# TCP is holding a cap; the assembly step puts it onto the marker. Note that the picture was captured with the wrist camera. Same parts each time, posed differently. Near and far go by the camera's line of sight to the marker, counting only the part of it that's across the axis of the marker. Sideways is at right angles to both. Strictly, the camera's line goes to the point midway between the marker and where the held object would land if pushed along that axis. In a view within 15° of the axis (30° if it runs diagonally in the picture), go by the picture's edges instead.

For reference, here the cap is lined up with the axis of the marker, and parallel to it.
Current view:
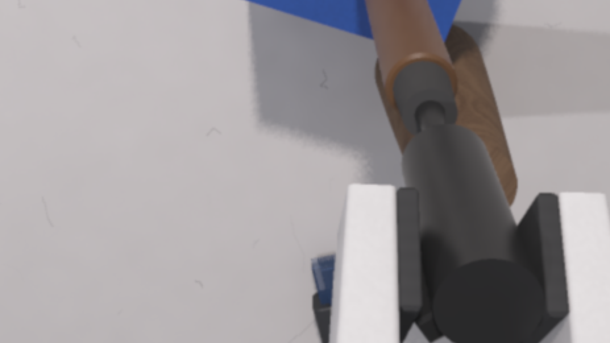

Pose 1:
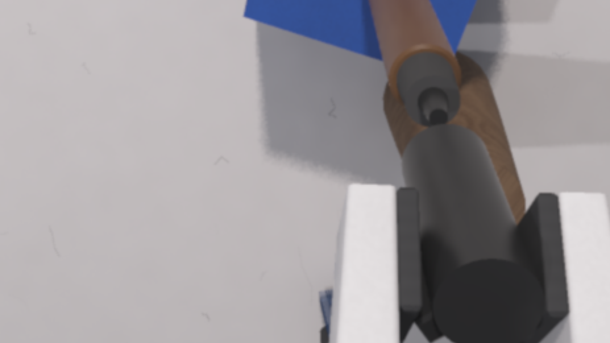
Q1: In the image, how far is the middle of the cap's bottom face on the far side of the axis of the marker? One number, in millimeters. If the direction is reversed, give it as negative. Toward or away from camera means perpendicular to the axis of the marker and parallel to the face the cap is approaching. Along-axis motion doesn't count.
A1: 3

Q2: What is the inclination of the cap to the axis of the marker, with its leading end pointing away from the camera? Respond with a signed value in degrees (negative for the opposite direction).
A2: -4

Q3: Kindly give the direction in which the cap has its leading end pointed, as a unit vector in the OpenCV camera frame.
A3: [0.05, -0.38, 0.92]

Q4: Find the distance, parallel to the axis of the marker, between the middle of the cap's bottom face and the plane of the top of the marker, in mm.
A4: 10 mm

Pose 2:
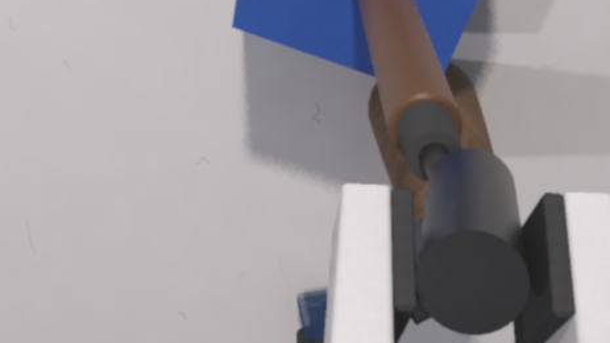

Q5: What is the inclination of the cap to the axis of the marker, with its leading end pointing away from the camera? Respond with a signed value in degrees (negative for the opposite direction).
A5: 12

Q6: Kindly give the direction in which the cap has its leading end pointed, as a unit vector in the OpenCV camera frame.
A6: [0.21, -0.19, 0.96]

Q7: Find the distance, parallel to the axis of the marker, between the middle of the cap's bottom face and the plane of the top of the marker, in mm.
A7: 5 mm

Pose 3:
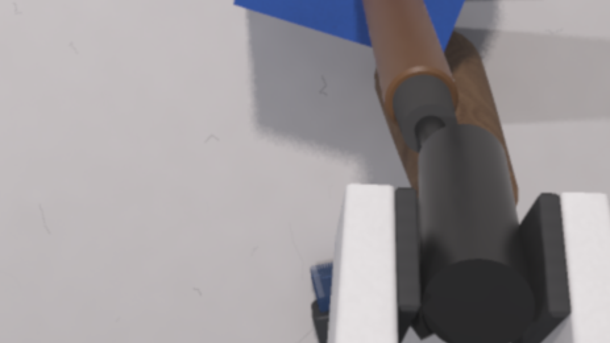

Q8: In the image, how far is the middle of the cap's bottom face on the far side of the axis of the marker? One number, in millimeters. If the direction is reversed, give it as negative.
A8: 0

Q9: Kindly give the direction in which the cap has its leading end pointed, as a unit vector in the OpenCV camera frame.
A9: [0.15, -0.38, 0.91]

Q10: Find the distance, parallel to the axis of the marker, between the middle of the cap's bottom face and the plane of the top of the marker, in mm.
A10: 6 mm

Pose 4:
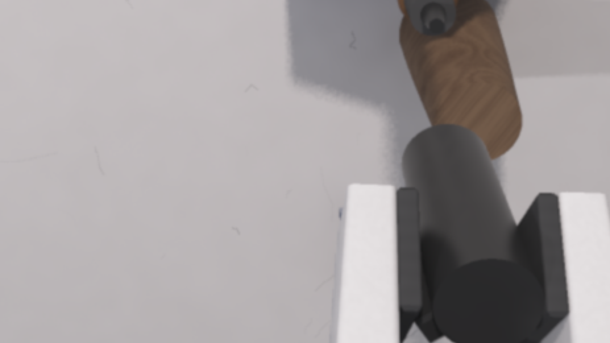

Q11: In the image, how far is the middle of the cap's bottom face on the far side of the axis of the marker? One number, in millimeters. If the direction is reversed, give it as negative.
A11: 3

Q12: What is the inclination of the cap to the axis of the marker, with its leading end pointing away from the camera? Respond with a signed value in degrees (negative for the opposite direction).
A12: -2

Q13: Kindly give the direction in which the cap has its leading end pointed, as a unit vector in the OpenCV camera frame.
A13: [0.05, -0.38, 0.92]

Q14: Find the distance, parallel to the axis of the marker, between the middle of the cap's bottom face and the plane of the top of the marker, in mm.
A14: 49 mm
